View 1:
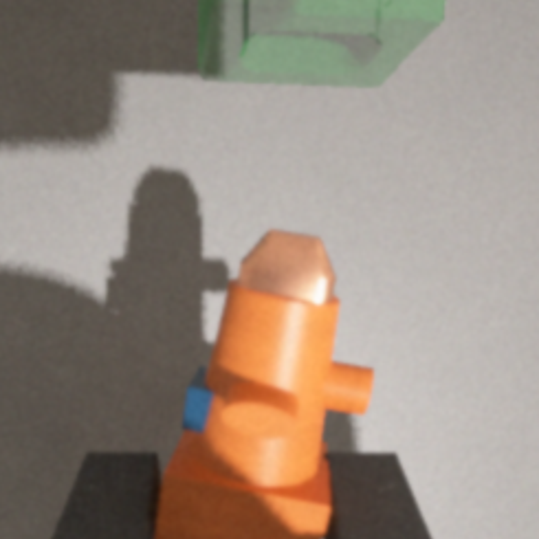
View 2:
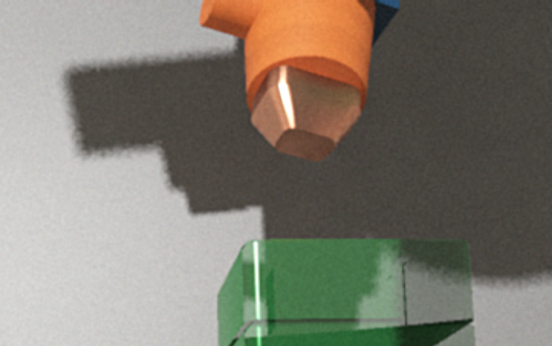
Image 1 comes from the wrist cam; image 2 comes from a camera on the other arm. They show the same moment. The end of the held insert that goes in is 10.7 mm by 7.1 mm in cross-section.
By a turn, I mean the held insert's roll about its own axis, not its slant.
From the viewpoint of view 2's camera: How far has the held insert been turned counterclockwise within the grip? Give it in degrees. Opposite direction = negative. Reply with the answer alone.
-6

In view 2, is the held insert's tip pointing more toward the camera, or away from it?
toward
